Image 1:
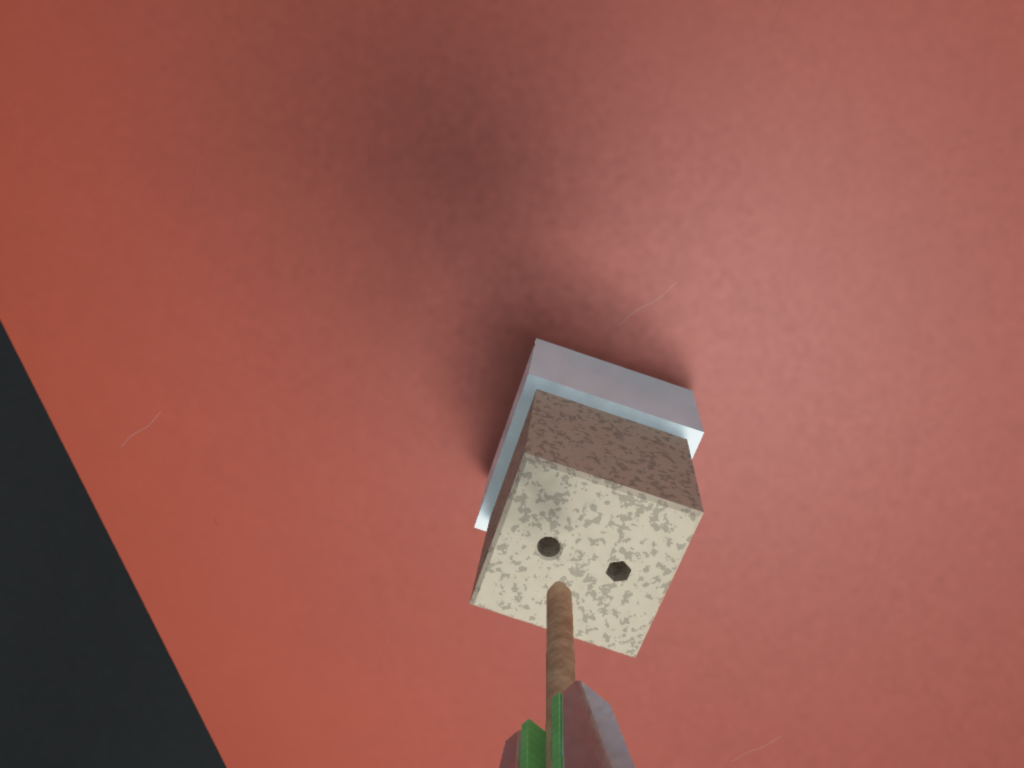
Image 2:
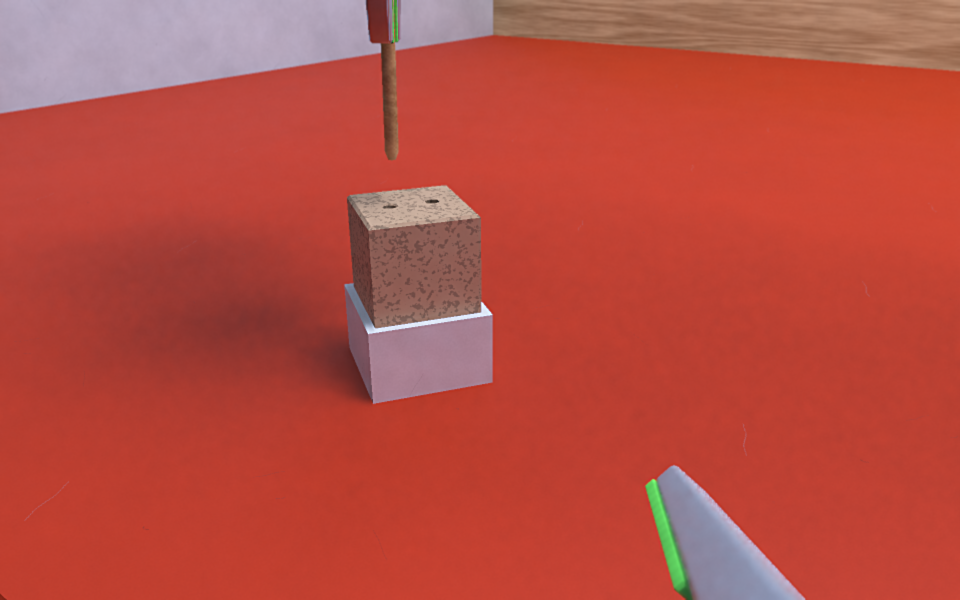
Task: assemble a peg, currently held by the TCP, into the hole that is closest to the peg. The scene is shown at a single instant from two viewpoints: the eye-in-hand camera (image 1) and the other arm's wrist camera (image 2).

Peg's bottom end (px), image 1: (559, 587)
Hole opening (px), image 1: (548, 548)
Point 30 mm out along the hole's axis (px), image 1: (540, 629)
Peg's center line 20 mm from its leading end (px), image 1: (560, 643)
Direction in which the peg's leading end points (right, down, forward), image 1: [0.04, -0.31, 0.95]
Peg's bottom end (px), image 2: (392, 159)
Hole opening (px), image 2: (389, 206)
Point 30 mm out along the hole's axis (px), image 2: (384, 128)
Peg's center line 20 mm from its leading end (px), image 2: (390, 105)
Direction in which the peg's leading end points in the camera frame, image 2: [0.00, 0.94, 0.34]
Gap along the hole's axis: 17.3 mm
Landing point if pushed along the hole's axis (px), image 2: (394, 203)
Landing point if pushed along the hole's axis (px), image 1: (562, 543)

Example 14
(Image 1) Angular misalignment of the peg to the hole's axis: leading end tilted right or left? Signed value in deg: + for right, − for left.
-3

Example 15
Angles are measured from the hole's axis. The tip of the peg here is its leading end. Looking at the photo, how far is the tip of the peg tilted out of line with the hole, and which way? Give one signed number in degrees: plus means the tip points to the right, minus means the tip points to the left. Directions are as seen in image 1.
-3°

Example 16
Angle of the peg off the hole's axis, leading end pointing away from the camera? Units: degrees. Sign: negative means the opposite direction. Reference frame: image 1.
3

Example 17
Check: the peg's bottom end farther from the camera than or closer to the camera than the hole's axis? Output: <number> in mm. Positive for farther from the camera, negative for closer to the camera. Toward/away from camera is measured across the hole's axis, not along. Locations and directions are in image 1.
-1.7

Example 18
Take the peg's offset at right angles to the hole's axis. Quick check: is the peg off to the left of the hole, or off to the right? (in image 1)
It's off to the right.

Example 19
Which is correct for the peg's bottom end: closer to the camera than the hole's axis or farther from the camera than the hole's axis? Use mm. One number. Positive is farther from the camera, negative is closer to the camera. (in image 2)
2.9

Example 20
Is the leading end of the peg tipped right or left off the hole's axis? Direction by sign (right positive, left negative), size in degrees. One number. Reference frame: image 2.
-1
